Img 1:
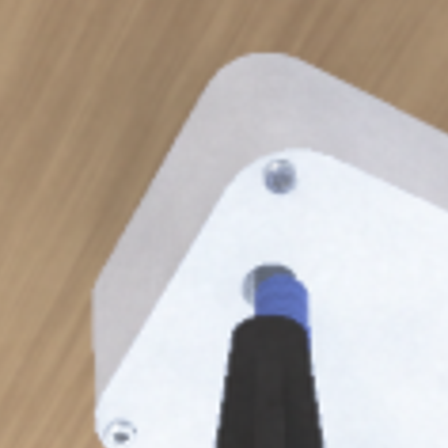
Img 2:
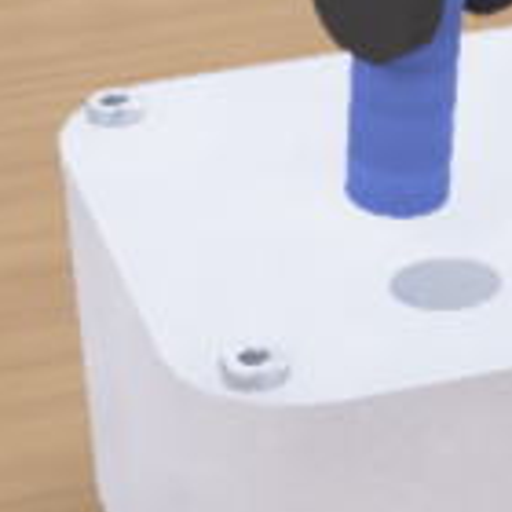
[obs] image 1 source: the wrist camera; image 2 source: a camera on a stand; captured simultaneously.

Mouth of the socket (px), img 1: [270, 287]
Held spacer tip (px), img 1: [281, 298]
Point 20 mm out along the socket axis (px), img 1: [288, 370]
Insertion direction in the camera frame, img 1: [-0.12, -0.60, 0.79]
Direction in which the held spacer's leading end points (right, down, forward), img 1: [0.00, -0.60, 0.80]
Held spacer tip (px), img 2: [397, 191]
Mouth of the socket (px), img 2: [445, 283]
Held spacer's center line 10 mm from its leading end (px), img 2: [404, 67]
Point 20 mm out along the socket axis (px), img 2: [436, 32]
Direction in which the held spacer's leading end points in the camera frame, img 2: [-0.08, 0.84, 0.54]
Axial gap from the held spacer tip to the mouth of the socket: 9.0 mm
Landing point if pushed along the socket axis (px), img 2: [402, 302]
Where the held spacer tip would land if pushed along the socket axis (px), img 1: [273, 263]
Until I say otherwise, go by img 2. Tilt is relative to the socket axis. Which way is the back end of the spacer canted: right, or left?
It's canted right.
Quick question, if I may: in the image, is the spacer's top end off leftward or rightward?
It is off 5° rightward.
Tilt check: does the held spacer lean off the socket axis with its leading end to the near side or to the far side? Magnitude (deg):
5 deg to the far side
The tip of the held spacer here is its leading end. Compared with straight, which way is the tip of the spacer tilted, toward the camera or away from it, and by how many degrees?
Away from the camera, 5°
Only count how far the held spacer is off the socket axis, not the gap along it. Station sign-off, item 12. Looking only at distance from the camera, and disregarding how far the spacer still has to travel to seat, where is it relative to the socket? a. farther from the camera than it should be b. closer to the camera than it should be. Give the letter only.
b
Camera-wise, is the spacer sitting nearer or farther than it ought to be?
nearer
